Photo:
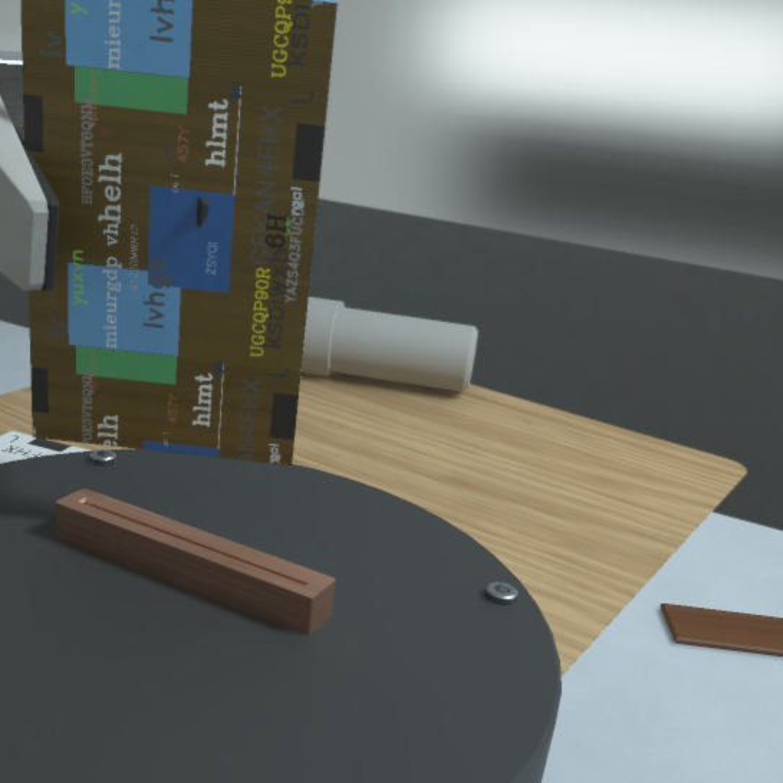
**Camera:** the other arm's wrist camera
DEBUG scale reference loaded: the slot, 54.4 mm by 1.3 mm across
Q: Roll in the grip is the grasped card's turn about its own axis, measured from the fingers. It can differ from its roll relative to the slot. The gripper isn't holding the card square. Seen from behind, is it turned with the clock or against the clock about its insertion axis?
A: It's turned with the clock.
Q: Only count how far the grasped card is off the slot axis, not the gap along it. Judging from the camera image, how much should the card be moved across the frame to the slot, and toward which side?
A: 5.8 mm toward the right
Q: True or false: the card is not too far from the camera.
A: False
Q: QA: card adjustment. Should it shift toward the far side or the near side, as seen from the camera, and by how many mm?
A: Near side, 16.2 mm
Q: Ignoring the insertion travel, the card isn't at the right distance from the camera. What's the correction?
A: Bring it closer to the camera.
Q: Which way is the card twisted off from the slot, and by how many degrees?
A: Counterclockwise, 27°
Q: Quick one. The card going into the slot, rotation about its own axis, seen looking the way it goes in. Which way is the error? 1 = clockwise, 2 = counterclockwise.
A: 2
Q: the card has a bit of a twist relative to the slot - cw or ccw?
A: ccw
